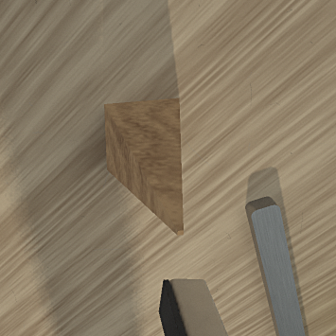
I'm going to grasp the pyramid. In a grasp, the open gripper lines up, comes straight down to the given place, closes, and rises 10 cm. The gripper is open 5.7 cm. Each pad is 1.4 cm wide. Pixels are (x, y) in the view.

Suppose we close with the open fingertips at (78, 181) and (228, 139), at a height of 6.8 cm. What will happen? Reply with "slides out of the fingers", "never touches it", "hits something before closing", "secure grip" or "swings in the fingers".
never touches it
